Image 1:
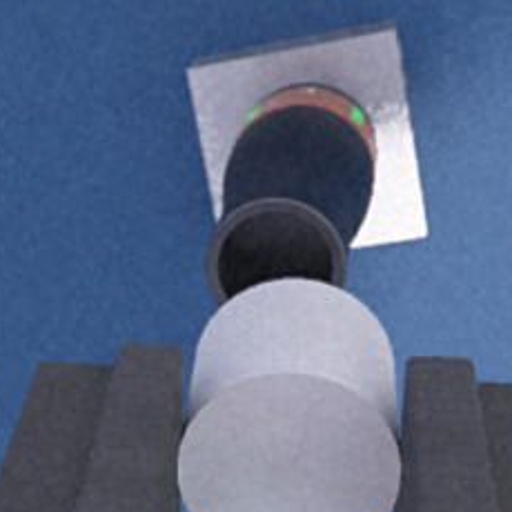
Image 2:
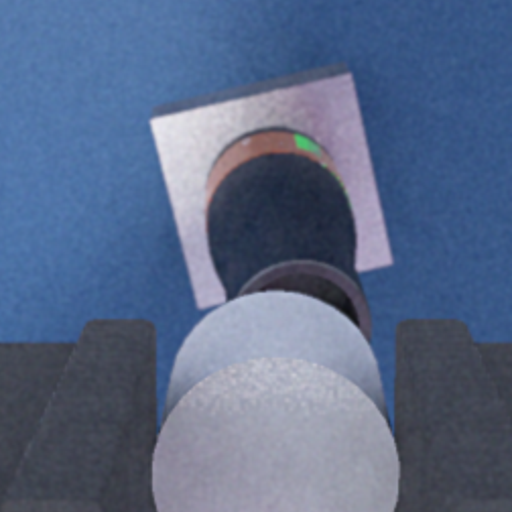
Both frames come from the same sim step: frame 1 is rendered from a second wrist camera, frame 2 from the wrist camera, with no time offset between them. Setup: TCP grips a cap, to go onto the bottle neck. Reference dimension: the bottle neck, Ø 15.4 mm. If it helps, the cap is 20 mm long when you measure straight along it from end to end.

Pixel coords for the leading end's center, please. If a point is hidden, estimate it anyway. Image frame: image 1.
(293, 370)

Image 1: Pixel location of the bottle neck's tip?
(275, 268)

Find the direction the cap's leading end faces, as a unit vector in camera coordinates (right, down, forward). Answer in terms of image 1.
[0.12, -0.49, 0.87]

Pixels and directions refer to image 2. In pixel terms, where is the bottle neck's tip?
(300, 330)

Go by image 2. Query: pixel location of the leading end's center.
(275, 393)

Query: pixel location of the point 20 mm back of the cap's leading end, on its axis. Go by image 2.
(275, 474)

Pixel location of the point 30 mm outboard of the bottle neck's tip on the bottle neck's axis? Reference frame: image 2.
(324, 453)

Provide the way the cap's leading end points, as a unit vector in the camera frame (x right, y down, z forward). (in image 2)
[0.00, -0.16, 0.99]

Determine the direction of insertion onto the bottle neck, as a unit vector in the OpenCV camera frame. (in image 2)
[-0.05, -0.24, 0.97]

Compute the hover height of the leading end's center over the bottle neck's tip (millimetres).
23.4 mm

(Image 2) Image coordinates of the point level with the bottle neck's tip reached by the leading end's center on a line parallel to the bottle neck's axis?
(263, 305)

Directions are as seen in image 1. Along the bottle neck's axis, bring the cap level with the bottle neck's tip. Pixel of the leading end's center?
(309, 295)

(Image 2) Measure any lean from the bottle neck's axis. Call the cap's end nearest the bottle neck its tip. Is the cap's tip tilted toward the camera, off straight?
No.

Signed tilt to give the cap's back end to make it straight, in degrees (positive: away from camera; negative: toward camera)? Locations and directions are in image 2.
+5.3°

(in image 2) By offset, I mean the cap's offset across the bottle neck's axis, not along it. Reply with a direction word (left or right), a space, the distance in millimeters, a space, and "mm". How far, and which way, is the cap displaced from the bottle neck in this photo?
left 3.4 mm

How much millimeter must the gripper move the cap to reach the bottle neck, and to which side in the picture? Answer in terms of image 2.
3.4 mm to the right

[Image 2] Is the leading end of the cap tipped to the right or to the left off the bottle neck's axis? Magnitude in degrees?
Right, 2.2°

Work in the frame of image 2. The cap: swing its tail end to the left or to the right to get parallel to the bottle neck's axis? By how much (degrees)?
Right, 2.2°

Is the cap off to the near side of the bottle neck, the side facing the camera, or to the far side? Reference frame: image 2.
near

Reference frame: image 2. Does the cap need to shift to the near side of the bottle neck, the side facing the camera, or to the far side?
far

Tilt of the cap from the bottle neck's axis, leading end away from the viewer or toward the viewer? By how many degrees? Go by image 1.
Toward, 4.3°

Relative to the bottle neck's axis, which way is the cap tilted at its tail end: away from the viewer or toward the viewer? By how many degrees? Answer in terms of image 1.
Away, 4.3°
